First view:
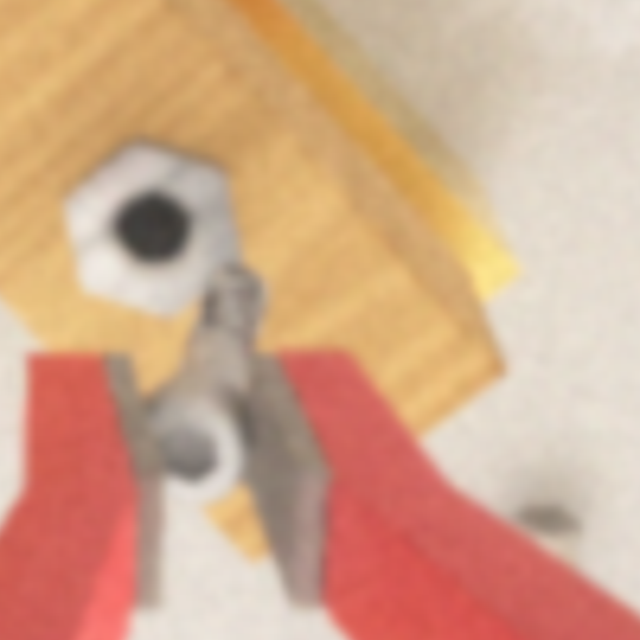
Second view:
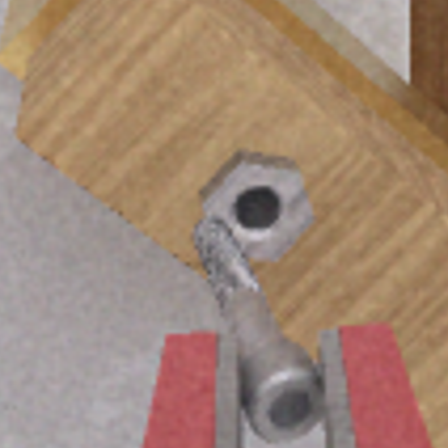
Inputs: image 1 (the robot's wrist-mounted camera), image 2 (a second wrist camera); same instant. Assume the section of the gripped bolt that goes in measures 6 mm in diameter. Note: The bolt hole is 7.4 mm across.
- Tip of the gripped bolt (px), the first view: (237, 291)
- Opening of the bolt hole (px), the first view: (153, 232)
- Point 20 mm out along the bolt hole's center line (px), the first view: (152, 308)
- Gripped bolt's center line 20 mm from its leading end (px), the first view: (212, 374)
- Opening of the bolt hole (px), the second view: (258, 213)
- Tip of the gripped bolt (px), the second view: (211, 231)
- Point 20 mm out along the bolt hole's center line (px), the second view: (281, 296)
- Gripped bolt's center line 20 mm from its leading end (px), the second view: (249, 319)
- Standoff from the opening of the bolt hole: 7.6 mm
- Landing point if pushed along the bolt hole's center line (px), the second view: (206, 202)
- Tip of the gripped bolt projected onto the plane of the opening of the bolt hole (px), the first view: (235, 263)

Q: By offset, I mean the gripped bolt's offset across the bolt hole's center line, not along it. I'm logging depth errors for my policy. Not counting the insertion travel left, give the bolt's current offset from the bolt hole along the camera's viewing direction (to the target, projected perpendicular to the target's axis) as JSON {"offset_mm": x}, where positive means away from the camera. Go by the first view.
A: {"offset_mm": 3.4}

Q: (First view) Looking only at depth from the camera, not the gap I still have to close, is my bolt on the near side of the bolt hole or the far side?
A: It's on the far side.

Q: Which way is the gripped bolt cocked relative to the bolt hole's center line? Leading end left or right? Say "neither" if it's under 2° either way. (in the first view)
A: Right

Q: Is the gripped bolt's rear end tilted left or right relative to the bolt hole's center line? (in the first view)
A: Left
